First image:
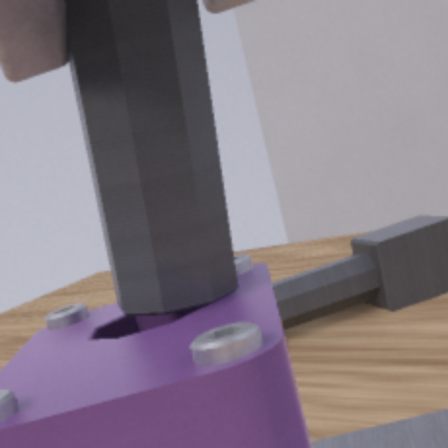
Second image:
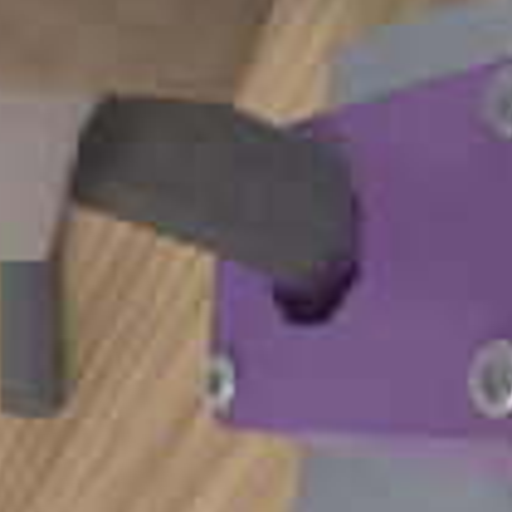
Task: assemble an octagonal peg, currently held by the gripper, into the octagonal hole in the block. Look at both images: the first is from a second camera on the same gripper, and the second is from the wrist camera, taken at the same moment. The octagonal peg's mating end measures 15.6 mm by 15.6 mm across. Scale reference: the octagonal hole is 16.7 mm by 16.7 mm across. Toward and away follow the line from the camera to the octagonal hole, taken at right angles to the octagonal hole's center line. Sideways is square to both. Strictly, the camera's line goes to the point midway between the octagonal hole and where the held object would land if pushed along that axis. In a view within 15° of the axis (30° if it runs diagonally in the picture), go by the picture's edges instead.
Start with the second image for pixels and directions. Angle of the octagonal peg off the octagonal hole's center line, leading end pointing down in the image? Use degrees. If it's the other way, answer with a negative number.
6.4
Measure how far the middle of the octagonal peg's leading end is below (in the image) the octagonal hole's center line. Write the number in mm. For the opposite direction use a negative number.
-3.8
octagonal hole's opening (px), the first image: (150, 316)
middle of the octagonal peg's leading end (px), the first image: (177, 299)
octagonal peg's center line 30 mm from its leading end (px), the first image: (135, 56)
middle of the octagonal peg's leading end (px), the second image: (305, 214)
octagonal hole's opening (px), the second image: (313, 251)
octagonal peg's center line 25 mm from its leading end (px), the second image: (114, 134)
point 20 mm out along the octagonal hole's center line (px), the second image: (159, 209)
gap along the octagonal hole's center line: 1.1 mm
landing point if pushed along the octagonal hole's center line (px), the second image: (313, 216)
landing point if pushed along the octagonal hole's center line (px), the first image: (179, 307)
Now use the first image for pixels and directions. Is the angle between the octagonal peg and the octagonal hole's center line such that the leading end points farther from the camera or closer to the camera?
farther
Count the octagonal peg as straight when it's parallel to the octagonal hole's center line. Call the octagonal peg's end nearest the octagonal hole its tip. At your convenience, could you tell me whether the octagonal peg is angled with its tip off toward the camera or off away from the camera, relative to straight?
Away
